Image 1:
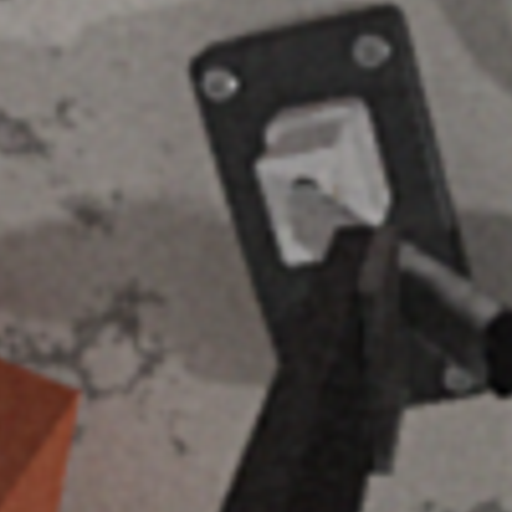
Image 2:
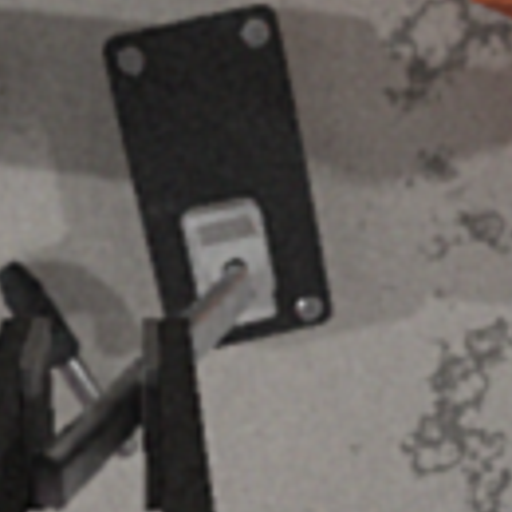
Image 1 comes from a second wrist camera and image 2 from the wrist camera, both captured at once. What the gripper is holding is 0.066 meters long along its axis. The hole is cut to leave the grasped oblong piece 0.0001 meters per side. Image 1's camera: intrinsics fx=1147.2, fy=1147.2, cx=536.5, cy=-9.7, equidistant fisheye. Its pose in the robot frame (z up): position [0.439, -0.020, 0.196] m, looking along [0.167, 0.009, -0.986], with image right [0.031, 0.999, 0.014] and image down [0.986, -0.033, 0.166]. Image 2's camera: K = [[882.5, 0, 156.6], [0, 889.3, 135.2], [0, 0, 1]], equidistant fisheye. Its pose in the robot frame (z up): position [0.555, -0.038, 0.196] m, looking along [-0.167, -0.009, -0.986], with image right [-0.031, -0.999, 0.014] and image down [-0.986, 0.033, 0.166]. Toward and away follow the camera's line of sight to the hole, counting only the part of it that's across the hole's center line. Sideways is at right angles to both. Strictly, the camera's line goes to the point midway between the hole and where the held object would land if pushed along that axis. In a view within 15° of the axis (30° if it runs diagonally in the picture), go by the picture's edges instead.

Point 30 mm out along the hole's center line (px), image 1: (268,288)
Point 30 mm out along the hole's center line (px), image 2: (256,342)
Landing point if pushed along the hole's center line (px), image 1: (308,207)
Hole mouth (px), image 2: (237,282)
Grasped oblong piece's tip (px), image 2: (239,287)
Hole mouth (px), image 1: (308,207)
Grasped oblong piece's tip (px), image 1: (305,214)
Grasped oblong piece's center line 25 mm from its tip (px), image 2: (182,347)
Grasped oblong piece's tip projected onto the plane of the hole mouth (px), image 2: (237,282)
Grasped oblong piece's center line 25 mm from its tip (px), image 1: (363,256)

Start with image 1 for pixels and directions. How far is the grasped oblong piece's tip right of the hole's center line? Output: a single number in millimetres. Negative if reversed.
0.1
